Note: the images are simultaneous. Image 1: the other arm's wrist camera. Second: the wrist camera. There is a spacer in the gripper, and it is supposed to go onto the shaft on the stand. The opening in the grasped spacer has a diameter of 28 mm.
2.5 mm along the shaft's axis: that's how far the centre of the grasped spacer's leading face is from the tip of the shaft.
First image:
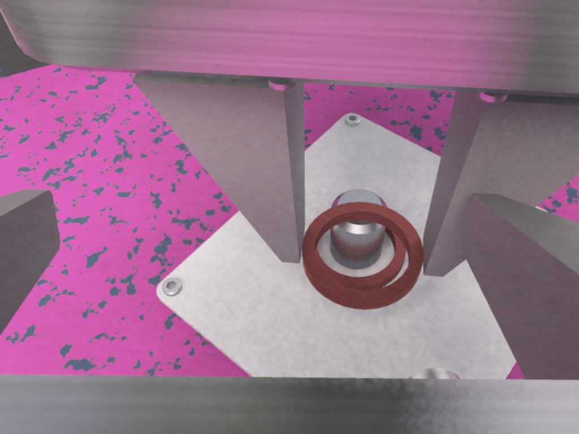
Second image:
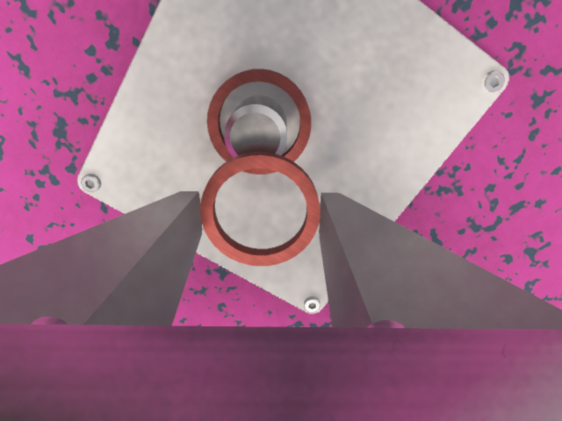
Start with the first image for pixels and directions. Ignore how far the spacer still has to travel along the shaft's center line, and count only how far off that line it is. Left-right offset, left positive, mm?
-2.1 mm
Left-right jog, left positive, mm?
2.1 mm
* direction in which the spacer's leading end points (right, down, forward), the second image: [0.00, -0.38, 0.93]
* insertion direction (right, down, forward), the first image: [0.04, 0.60, 0.80]
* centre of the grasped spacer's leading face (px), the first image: (361, 257)
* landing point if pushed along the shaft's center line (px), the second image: (261, 205)
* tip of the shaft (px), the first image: (359, 207)
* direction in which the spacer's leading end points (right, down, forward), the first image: [0.04, 0.61, 0.79]
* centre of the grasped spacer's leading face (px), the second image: (260, 208)
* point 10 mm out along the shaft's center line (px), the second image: (252, 146)
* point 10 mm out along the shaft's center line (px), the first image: (361, 187)
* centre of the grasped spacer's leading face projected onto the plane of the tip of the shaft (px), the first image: (360, 261)
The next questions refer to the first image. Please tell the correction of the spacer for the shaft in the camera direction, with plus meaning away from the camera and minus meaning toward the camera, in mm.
+21.0 mm
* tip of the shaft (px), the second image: (255, 138)
